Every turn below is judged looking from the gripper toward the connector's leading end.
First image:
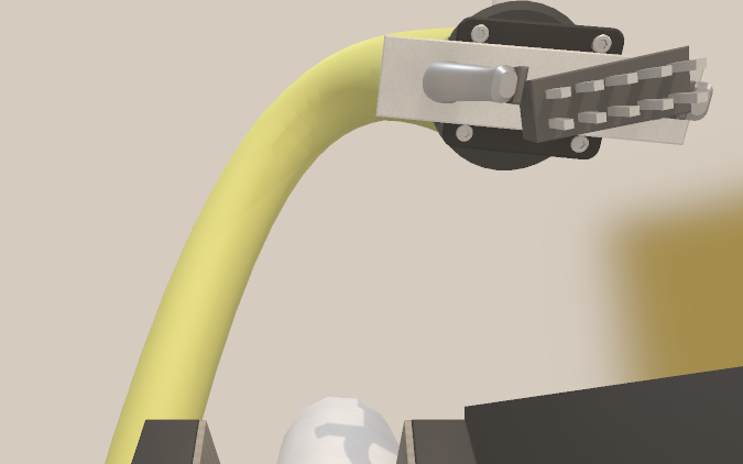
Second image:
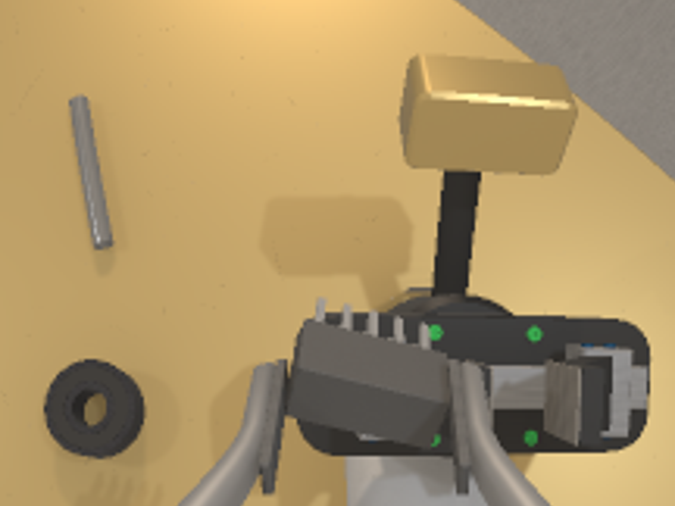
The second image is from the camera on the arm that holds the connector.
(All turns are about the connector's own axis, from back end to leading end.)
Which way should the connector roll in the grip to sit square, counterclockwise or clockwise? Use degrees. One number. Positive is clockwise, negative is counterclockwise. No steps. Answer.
-17

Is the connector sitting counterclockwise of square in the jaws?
no

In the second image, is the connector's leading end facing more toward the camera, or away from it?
away
